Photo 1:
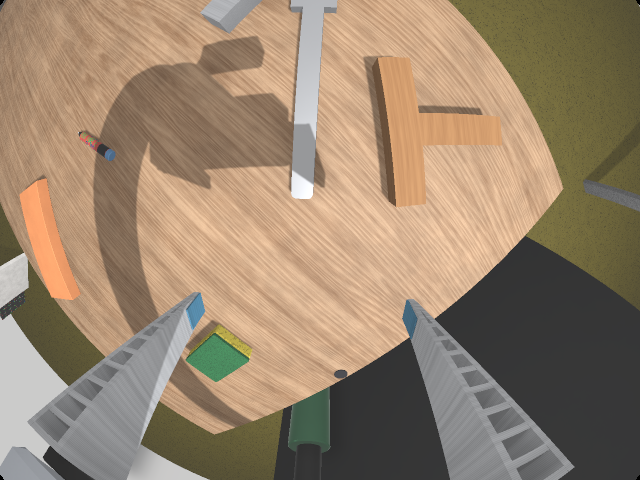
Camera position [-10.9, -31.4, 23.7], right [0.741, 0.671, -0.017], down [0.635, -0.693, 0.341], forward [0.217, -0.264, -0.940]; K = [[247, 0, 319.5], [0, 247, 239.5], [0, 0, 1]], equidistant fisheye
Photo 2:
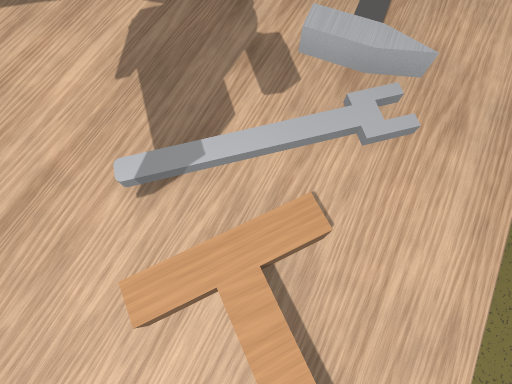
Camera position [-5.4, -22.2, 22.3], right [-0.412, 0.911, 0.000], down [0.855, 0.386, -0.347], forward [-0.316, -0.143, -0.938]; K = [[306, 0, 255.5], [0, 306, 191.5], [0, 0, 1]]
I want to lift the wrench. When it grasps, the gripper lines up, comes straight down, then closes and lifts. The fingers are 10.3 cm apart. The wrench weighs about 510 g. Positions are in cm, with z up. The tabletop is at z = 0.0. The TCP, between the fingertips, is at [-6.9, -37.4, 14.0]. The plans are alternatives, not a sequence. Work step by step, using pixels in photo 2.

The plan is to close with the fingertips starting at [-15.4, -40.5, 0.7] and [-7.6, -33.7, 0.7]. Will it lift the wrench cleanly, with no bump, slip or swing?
Open fingertips: [108, 96] and [126, 207]
Their height above the table: 0.7 cm
Way in: clear.
The fingers overlap it by 0.5 cm from their tips.
Width at the pads: 2.0 cm
Once gripped, the pads press on it about 5° from head-on.
Weight: about 510 g
Center of mass: [281, 136], 12.8 cm horizontally from the middle of where it's gripped
That's more twist than the pads can resist.
Answer: No.

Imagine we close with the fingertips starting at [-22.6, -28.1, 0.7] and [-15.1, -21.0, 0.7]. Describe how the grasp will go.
Open fingertips: [276, 82] and [323, 186]
Their height above the table: 0.7 cm
Way in: clear.
The fingers overlap it by 0.5 cm from their tips.
Width at the pads: 2.0 cm
Once gripped, the pads press on it head-on.
Weight: about 510 g
Center of mass: [281, 136], 1.5 cm horizontally from the middle of where it's gripped
The pads can hold that.
Answer: It's held firmly, and lifts cleanly.

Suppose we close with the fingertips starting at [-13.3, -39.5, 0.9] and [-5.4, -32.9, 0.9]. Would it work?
Open fingertips: [102, 118] and [118, 238]
Their height above the table: 0.9 cm
Way in: clear.
The fingers overlap it by 0.3 cm from their tips.
They meet a corner or a slope.
That's too steep for friction to hold.
Answer: No

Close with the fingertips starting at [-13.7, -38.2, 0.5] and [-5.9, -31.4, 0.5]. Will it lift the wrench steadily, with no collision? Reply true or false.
Open fingertips: [121, 122] and [141, 240]
Their height above the table: 0.5 cm
Way in: clear.
The fingers overlap it by 0.7 cm from their tips.
Width at the pads: 1.9 cm
Once gripped, the pads press on it head-on.
Weight: about 510 g
Center of mass: [281, 136], 12.3 cm horizontally from the middle of where it's gripped
That's more twist than the pads can resist.
Answer: false
